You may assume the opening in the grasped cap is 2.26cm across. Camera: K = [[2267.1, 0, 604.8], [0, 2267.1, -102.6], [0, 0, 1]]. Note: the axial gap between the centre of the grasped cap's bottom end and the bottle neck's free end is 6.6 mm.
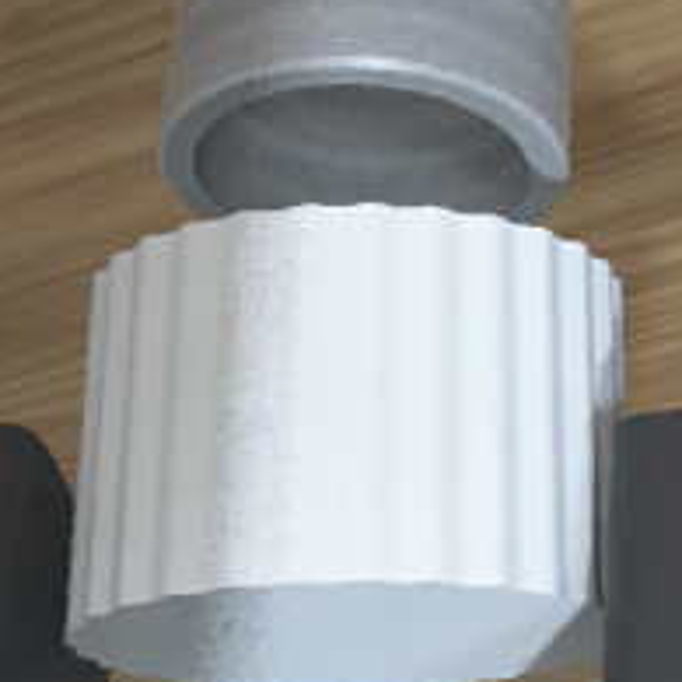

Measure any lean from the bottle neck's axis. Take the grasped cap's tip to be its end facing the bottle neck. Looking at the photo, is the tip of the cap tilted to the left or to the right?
To the left.
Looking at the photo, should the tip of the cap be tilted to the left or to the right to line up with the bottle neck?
To the right.
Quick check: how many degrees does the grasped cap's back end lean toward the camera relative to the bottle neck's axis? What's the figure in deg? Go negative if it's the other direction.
-8
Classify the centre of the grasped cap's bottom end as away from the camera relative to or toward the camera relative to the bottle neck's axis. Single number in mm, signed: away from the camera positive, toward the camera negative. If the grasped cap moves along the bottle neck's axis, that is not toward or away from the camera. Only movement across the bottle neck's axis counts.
1.2
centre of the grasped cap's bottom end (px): (359, 298)
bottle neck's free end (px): (363, 174)
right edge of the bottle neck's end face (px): (558, 186)
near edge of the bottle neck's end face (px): (371, 68)
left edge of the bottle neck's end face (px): (164, 161)
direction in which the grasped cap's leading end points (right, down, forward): [-0.03, -0.88, 0.48]
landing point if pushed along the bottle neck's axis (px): (368, 186)
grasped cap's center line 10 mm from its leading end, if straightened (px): (345, 484)
